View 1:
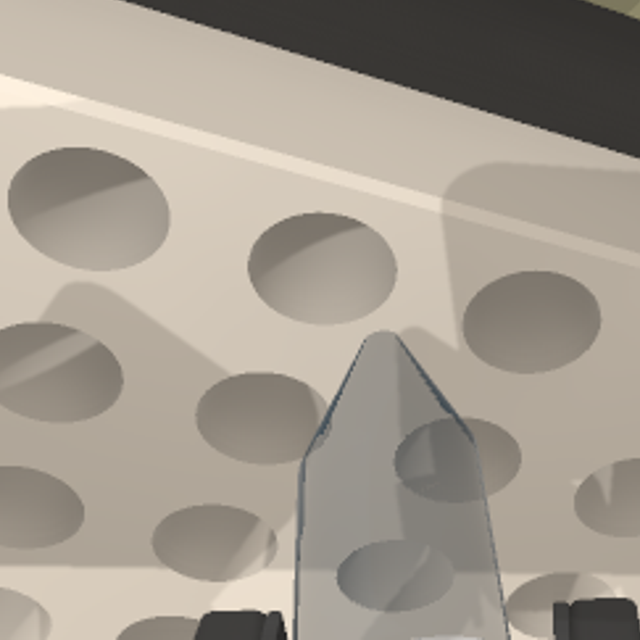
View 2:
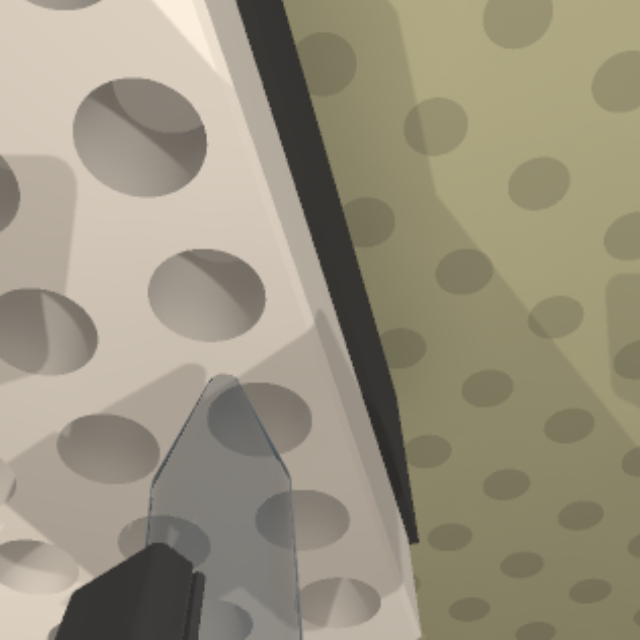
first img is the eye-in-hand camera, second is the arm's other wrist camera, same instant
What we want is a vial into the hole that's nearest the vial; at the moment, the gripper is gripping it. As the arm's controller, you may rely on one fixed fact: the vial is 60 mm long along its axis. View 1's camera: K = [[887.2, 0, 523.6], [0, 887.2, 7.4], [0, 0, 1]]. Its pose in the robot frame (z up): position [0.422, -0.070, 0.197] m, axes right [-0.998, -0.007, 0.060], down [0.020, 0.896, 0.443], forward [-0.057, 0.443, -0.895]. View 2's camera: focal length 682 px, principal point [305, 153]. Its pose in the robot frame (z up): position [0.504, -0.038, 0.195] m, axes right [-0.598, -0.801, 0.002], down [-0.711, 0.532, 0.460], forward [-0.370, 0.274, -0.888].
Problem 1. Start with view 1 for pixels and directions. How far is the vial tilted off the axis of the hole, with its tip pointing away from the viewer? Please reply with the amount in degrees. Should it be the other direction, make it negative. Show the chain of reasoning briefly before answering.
If it were straight, the vial would be seen about 47° from end-on
It's seen about 46° from end-on
Its back end leans 47 - 46 = 1° toward the viewer, so its tip points away from the viewer
Answer: 1

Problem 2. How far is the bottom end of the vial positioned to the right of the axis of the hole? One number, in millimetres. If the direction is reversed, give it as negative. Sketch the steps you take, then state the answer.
Tip at [381, 345], hole at [323, 270]
Gap along the axis ≈ 13.1 mm
Pushed straight in, it lands at [388, 279]
Its miss has a component of 66.0 px to the right
Scale that way ≈ 6.44 px/mm
Offset = 66.0 / 6.44 = 10.2 mm
Answer: 10.2

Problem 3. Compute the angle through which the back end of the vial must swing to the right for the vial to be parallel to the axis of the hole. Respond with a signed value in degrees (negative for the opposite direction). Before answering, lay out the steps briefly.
Tip at [381, 345]
30 mm back along its center line: [395, 545]
If it were straight, that would be at [359, 550]
The difference has a component of 34.8 px to the right
At about 8.75 px/mm, that's 34.8 / 8.75 = 4.0 mm
Its back end leans asin(4.0 / 30) = 8° that way, so its tip points to the left
Answer: -8

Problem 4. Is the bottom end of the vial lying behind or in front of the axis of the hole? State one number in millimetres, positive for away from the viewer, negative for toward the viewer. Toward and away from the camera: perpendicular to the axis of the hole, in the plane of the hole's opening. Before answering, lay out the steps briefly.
View 1: tip at [381, 345], hole at [323, 270]
View 2: tip at [223, 383], hole at [207, 297]
Let g be the gap along the axis, d the offset away from view 1's camera, and s the offset to the right in view 1
s ≈ 10.3 mm
In view 1 it looks 8.9 mm out along the axis: 0.69 g + 0.73 d - 0.04 s = 8.9
In view 2 it looks 6.0 mm across the axis (right is positive): -0.78 d + 0.62 s = 6.0
Solving: g = 13.0 mm, d = 0.5 mm
Answer: 0.5
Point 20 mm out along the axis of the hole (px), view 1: [302, 374]
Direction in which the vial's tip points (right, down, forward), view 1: [-0.19, -0.43, 0.88]
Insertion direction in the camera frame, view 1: [-0.06, -0.44, 0.89]
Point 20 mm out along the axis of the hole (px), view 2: [192, 373]
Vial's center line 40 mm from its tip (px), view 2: [219, 628]
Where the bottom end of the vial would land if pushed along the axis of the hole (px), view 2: [230, 334]

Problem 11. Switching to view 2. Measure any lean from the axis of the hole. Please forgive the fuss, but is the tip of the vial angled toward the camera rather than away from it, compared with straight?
Yes
